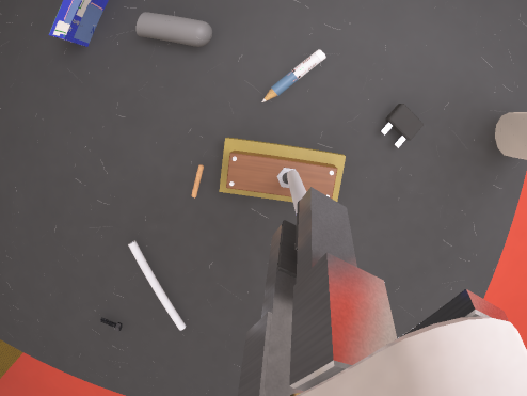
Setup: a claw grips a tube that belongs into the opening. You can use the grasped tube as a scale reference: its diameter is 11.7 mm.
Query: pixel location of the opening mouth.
x=288, y=178

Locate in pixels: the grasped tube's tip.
x=292, y=175

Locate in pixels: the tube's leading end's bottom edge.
x=292, y=181

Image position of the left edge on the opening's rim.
x=282, y=178

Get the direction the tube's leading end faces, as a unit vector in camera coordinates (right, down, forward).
[-0.12, -0.31, 0.94]

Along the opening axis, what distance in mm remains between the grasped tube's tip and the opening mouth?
Unclear from nearly end-on: probably 0 to 26 mm. A look from the side would help.

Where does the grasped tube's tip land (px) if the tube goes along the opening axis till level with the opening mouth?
x=292, y=175

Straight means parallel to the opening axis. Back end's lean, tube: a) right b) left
a

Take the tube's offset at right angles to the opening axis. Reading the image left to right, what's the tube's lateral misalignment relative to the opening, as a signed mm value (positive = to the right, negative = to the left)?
+4.3 mm

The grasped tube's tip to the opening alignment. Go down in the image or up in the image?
Down

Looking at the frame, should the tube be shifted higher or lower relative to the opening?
Lower

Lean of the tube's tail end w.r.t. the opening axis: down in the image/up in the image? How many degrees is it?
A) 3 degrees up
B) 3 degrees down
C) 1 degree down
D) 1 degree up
B

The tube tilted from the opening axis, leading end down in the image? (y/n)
No
